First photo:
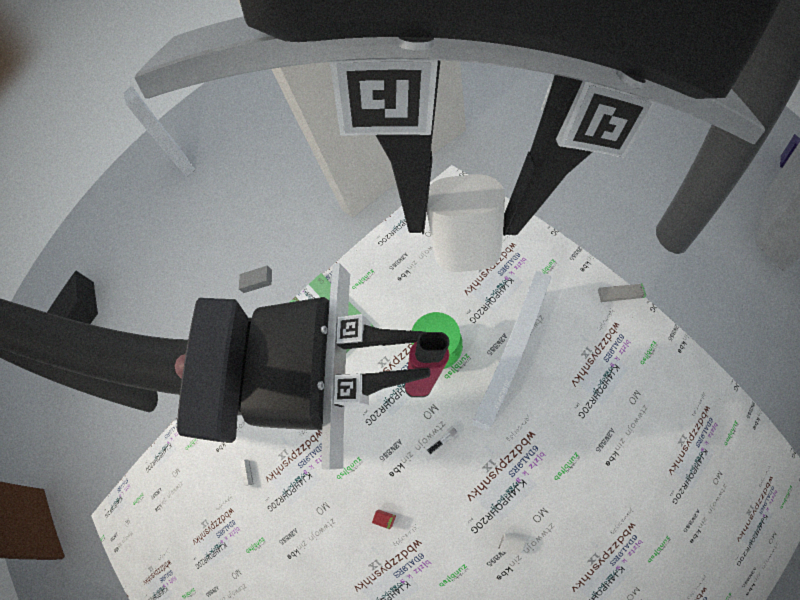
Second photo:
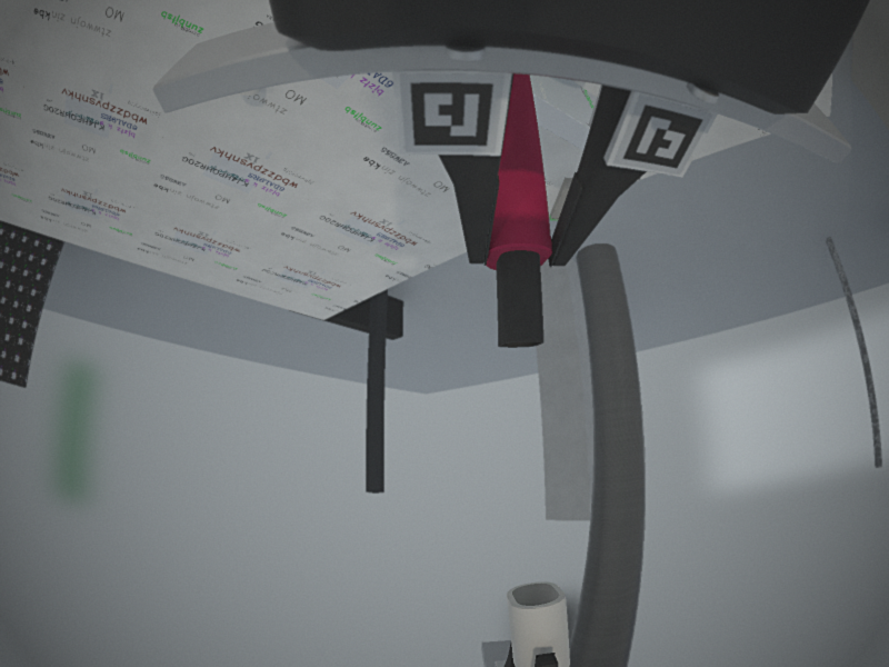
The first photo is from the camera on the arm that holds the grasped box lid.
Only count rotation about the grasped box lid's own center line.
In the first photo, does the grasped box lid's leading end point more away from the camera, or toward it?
Away
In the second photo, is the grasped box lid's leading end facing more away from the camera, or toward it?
Toward
